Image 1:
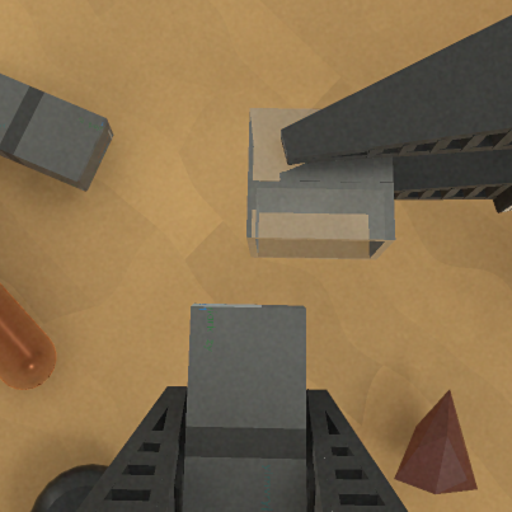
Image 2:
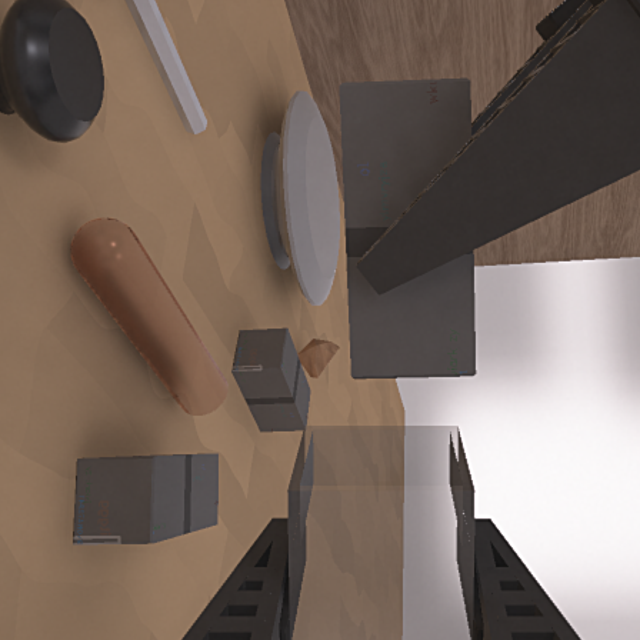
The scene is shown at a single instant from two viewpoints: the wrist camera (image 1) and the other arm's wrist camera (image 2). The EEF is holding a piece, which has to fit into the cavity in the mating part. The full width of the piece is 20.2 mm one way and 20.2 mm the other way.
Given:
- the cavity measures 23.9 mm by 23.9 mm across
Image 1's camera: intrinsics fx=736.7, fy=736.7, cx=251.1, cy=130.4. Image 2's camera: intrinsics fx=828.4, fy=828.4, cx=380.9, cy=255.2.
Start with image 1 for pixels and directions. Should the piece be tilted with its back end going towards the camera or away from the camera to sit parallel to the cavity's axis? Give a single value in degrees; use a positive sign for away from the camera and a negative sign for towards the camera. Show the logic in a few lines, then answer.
Tip at (248, 306)
30 mm back along its center line: (245, 480)
If it were straight, that would be at (244, 481)
The difference has a component of 0.9 px away from the camera
At about 0.9 px/mm, that's 0.9 / 0.9 = 1.0 mm
Its back end leans asin(1.0 / 30) = 2° that way, so its tip points towards the camera
Answer: -2
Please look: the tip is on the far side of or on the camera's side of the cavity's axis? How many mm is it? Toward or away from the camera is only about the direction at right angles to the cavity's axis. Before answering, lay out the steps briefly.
Image 1: tip at (248, 306), cavity at (316, 249)
Image 2: tip at (413, 361), cavity at (381, 455)
Let g be the gap along the axis, d the offset away from image 1's camera, and s the offset to the right in image 1
s ≈ -13.0 mm
In image 1 it looks 10.7 mm out along the axis: 0.99 g + 0.15 d + 0.01 s = 10.7
In image 2 it looks 5.6 mm across the axis (right is positive): -1.0 d + 0.01 s = 5.6
Solving: g = 11.8 mm, d = -5.7 mm
Answer: Camera's side, 5.7 mm
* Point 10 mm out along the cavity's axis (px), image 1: (316, 300)
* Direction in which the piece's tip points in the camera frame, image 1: [0.02, -0.96, 0.27]
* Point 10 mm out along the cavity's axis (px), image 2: (381, 394)
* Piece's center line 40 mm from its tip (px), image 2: (406, 129)
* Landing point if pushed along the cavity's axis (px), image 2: (413, 426)
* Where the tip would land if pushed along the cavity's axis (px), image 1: (250, 244)
